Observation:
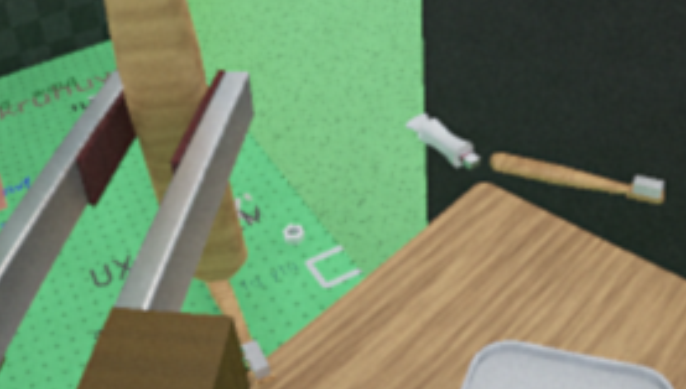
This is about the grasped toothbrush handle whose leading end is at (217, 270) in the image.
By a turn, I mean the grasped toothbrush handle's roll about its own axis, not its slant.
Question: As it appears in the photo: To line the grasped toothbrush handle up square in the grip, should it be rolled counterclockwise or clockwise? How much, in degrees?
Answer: 12.9 degrees clockwise
